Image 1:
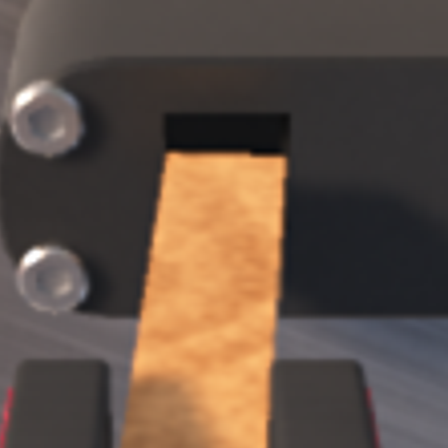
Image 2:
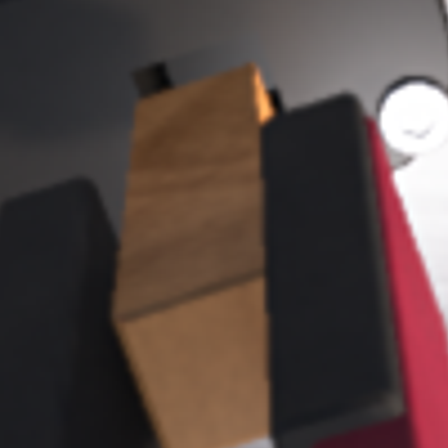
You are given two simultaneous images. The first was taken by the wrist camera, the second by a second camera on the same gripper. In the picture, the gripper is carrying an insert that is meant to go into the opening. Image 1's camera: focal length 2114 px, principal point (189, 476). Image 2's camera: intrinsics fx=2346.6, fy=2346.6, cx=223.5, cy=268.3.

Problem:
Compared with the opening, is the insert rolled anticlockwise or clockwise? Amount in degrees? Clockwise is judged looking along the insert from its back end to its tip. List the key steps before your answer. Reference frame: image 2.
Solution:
Across its tip, its midline runs from (162, 155) to (267, 119)
Matched to the opening, that would run from (162, 155) to (267, 119)
So it's rolled about 0°
=> 0 degrees
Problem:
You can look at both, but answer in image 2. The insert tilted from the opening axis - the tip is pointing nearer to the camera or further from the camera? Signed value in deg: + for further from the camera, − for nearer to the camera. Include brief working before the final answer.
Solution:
If it were straight, the insert would be seen about 20° from end-on
It's seen about 14° from end-on
Its back end leans 20 - 14 = 6° nearer to the camera, so its tip points further from the camera
=> 6
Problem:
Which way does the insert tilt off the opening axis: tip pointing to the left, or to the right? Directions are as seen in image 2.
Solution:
left
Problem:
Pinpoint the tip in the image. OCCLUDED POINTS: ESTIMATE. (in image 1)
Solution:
(226, 204)
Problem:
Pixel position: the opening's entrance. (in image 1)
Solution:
(227, 172)
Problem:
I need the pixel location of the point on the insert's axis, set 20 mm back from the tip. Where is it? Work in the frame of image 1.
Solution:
(213, 319)
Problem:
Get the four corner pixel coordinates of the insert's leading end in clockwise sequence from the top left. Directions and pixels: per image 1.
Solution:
(174, 156), (279, 159), (276, 251), (174, 248)
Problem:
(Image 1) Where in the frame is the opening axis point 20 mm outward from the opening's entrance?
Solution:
(230, 263)
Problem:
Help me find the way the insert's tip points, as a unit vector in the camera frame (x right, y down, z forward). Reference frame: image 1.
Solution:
[0.07, -0.59, 0.80]
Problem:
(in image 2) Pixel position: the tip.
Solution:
(215, 137)
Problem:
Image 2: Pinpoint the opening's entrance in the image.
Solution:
(215, 111)
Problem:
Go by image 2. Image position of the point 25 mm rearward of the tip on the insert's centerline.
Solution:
(217, 216)
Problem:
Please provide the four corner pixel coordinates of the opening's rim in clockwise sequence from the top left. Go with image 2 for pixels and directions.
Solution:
(130, 71), (257, 30), (300, 150), (175, 190)
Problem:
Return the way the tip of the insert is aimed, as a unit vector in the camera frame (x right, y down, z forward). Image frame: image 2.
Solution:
[-0.01, -0.29, 0.96]
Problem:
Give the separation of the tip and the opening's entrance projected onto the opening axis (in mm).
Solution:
7.3 mm
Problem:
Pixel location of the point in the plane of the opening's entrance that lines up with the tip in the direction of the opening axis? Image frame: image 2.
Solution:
(217, 109)
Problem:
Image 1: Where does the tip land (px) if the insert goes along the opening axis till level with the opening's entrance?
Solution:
(224, 173)
